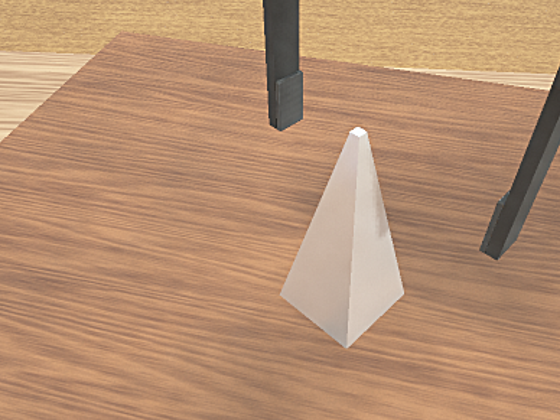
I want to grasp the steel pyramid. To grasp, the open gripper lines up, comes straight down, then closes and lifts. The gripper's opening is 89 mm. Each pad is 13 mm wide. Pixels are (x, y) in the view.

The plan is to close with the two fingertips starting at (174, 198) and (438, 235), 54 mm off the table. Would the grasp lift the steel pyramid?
No
